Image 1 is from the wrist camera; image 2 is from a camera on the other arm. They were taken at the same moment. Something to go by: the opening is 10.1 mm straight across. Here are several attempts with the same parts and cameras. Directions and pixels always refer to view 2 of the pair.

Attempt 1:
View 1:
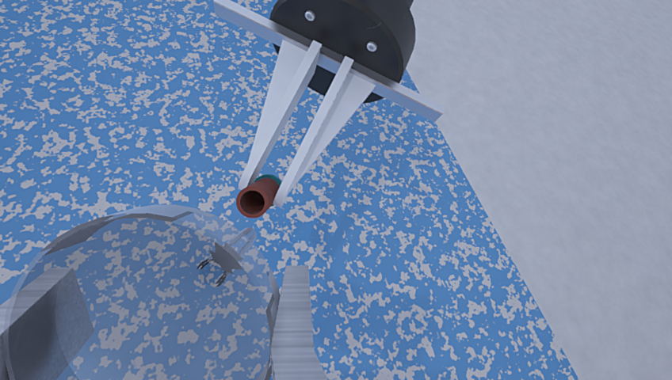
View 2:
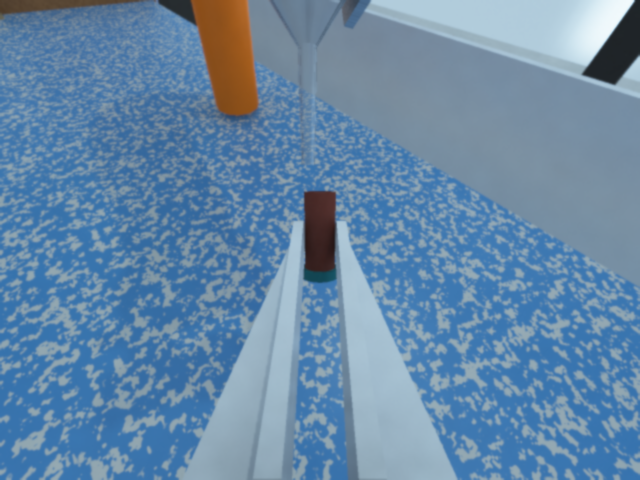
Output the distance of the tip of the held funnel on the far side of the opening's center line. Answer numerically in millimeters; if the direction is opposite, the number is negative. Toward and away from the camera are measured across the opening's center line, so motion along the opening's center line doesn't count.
9.7

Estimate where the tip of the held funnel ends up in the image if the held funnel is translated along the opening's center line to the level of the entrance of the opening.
[308, 190]

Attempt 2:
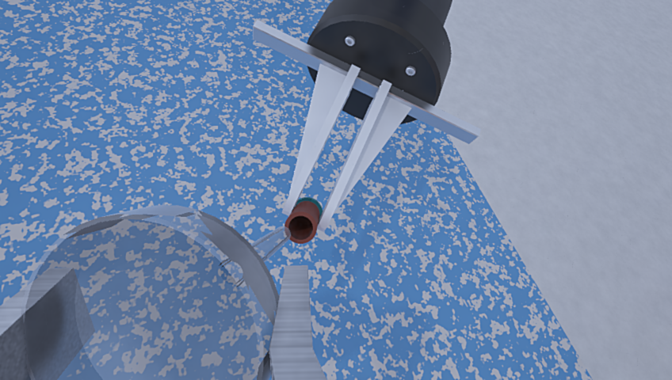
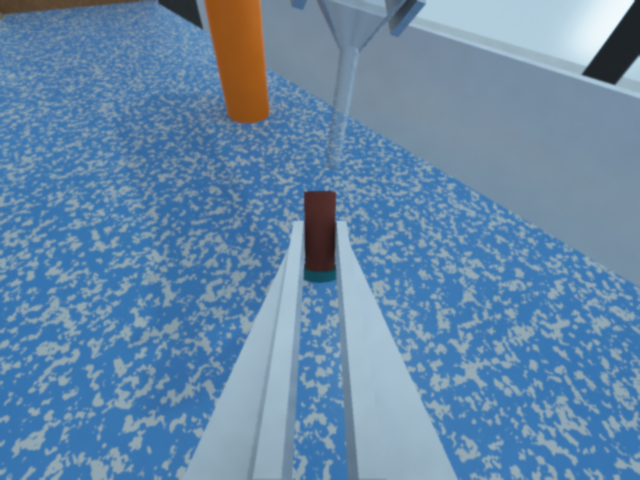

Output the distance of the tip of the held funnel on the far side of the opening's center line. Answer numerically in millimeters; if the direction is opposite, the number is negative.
3.0

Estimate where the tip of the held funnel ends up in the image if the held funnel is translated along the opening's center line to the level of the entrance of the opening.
[332, 191]

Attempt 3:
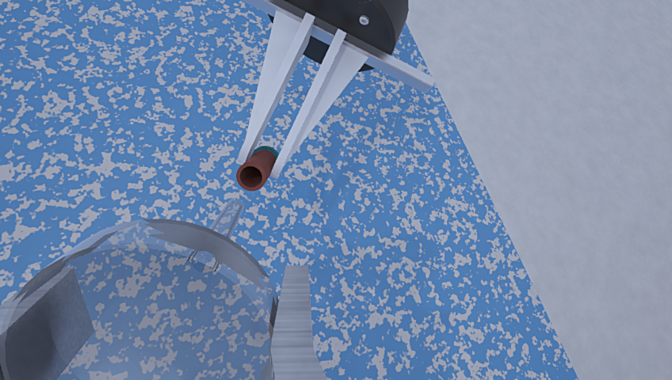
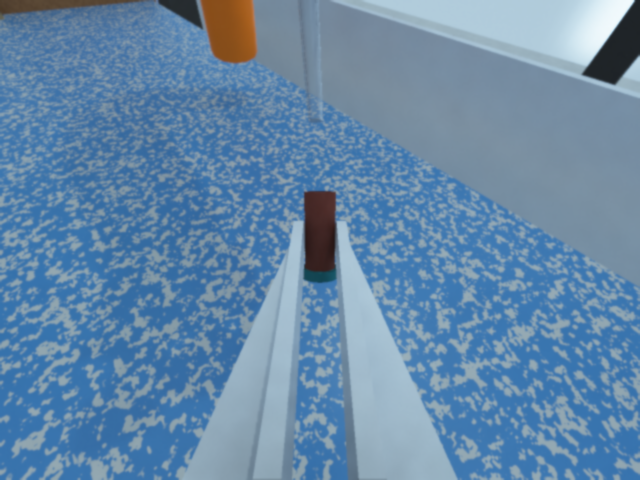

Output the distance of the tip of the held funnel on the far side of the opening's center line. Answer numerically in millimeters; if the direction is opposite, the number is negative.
3.6

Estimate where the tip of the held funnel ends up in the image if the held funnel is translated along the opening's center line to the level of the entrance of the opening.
[315, 191]

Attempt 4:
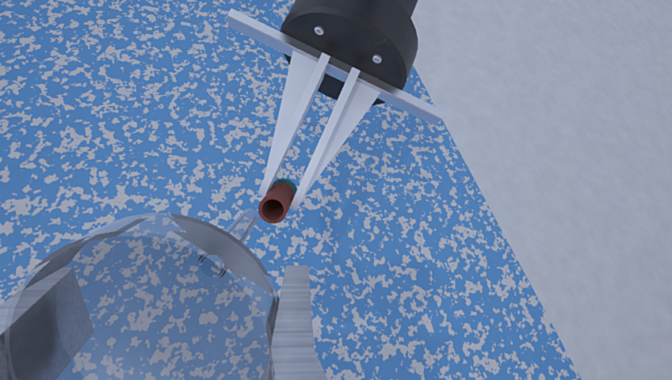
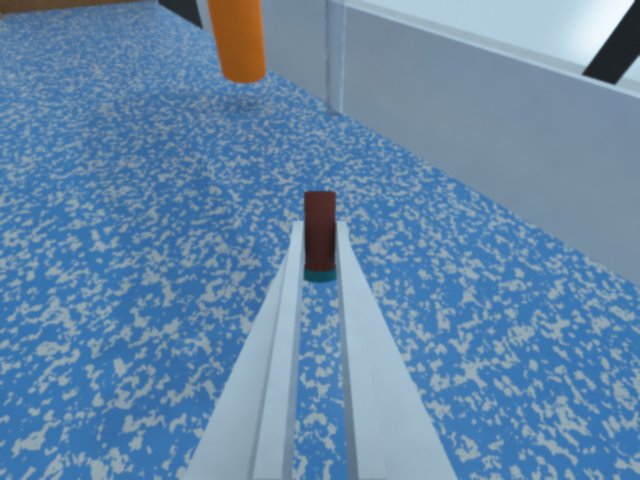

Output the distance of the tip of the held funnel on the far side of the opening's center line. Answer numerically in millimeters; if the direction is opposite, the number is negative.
-3.1

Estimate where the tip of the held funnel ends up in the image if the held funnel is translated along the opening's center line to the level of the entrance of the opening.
[333, 191]

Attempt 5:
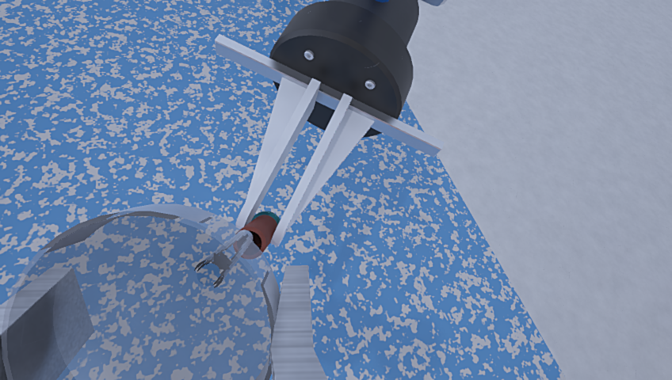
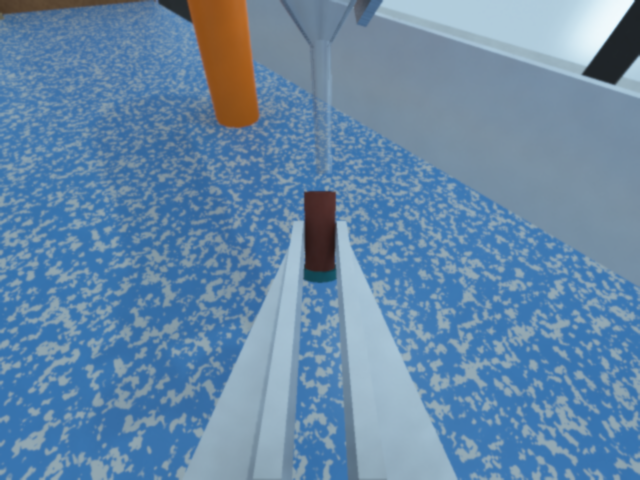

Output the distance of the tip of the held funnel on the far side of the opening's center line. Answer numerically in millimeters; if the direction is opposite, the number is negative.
-3.2

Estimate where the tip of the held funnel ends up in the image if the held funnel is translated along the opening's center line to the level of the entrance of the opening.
[324, 191]

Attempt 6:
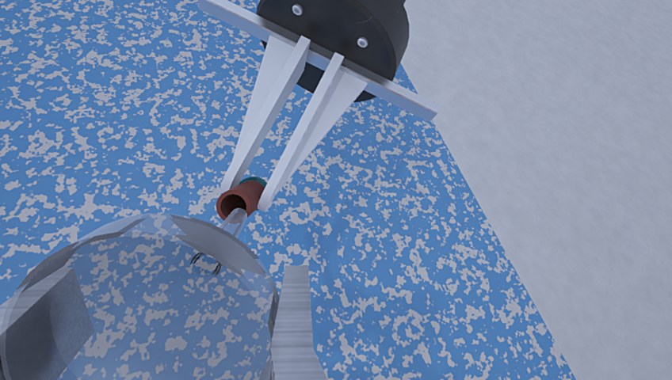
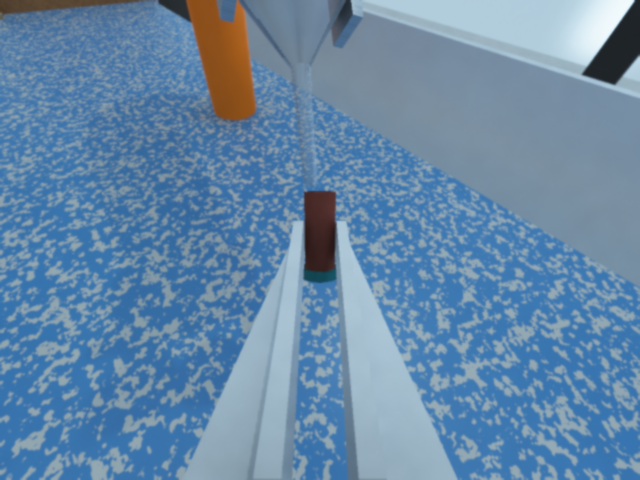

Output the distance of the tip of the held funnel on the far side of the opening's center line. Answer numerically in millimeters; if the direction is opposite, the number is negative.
1.6

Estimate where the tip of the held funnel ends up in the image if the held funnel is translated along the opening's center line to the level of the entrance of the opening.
[311, 191]
